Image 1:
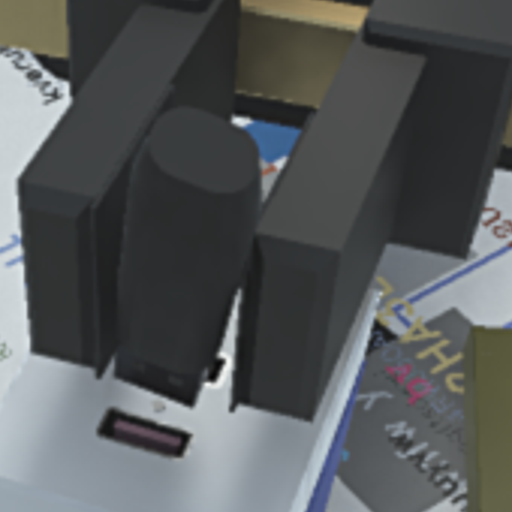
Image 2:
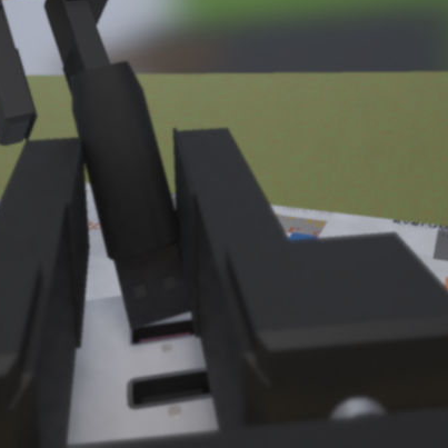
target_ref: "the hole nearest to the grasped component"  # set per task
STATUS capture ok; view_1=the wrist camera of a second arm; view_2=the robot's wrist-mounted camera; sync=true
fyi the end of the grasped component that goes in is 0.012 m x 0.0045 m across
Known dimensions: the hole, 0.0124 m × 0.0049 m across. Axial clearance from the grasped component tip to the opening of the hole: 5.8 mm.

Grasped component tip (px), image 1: (158, 380)
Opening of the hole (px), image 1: (145, 433)
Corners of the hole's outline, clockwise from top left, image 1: (110, 408), (193, 433), (181, 459), (98, 434)
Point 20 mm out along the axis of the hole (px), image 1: (151, 322)
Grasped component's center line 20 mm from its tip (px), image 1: (175, 297)
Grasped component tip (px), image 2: (162, 316)
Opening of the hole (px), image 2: (164, 331)
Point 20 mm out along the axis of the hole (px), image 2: (152, 228)
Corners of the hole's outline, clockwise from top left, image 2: (131, 328), (195, 318), (198, 334), (132, 344)
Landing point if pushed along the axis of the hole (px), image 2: (166, 347)
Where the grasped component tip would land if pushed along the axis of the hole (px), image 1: (156, 410)
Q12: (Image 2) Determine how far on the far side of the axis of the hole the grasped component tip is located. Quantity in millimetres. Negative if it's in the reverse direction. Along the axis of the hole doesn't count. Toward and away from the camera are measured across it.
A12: -4.6
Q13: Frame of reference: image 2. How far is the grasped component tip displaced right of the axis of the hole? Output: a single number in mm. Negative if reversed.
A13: 0.0
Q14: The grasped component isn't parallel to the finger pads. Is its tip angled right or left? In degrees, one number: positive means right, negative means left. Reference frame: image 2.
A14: 12
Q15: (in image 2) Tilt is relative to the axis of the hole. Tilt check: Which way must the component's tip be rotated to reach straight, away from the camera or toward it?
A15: The tip must be rotated 14° away from the camera.
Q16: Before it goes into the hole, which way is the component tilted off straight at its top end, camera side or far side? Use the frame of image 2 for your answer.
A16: Far side
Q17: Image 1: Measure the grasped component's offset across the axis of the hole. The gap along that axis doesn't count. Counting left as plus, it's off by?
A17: -1.4 mm
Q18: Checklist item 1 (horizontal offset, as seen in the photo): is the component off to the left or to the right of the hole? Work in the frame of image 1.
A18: Right
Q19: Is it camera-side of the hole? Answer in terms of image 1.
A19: No.
